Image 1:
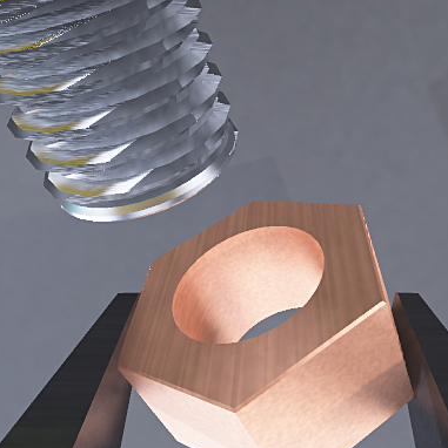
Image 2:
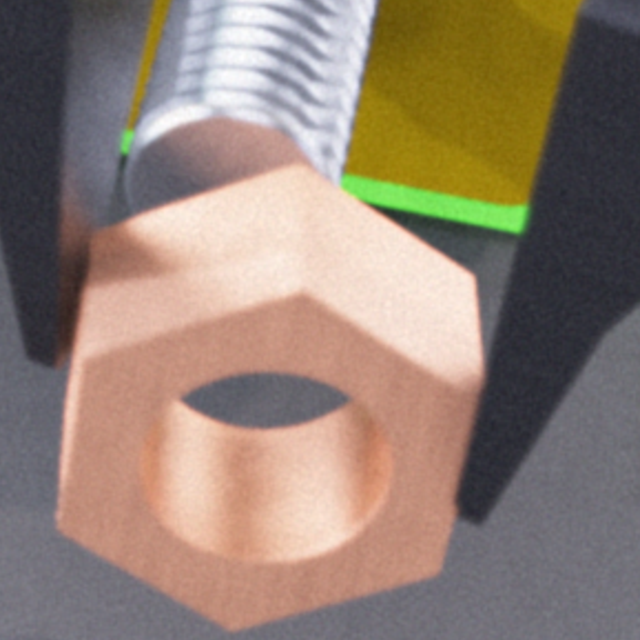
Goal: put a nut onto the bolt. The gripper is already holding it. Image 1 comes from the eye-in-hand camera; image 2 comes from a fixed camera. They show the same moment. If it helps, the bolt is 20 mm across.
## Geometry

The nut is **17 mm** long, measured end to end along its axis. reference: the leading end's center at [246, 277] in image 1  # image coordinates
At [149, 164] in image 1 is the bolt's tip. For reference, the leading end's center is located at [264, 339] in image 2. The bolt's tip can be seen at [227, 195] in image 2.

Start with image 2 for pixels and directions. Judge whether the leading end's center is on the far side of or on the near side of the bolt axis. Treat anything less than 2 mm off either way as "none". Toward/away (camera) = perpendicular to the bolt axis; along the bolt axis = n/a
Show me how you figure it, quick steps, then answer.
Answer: Image 2: leading end at [264, 339], bolt at [227, 195]
Image 1: leading end at [246, 277], bolt at [149, 164]
Let g be the gap along the axis, d the offset away from image 2's camera, and s the offset to the right in image 2
s ≈ 6.1 mm
In image 2 it looks 11.2 mm out along the axis: 0.65 g + 0.76 d - 0.01 s = 11.2
In image 1 it looks 17.6 mm out along the axis: 0.88 g - 0.44 d + 0.17 s = 17.6
Solving: g = 18.4 mm, d = -0.9 mm
Final answer: none

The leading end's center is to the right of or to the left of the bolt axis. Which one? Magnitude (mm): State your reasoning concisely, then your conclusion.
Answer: Leading end at [264, 339], bolt at [227, 195]
Gap along the axis ≈ 18.4 mm
Pushed straight on, it lands at [295, 203]
Its miss has a component of 67.3 px right
Scale that way ≈ 11.09 px/mm
Offset = 67.3 / 11.09 = 6.1 mm
Final answer: 6.1 mm right

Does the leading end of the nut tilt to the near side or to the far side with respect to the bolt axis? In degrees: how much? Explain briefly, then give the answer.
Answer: Leading end at [264, 339]
10 mm back along its center line: [265, 414]
If it were straight, that would be at [247, 419]
The difference has a component of 8.2 px to the near side
At about 8.62 px/mm, that's 8.2 / 8.62 = 1.0 mm
Its rear end leans asin(1.0 / 10) = 6° that way, so its leading end points to the far side
Final answer: 6° to the far side

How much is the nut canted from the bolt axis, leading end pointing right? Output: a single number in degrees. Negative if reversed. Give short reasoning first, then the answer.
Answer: Leading end at [264, 339]
10 mm back along its center line: [265, 414]
If it were straight, that would be at [247, 419]
The difference has a component of 16.2 px right
At about 12.05 px/mm, that's 16.2 / 12.05 = 1.3 mm
Its rear end leans asin(1.3 / 10) = 7° that way, so its leading end points left
Final answer: -7
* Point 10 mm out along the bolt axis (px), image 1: [179, 233]
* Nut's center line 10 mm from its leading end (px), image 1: [272, 329]
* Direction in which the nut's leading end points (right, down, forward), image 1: [-0.34, -0.79, -0.51]
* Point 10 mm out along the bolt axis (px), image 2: [210, 267]
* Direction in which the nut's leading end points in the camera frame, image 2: [0.08, -0.67, 0.74]
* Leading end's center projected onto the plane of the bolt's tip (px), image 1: [204, 157]

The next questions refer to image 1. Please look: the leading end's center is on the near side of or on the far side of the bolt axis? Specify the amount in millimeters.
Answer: 2.6 mm to the near side

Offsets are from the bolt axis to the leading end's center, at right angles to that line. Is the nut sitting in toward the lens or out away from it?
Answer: in
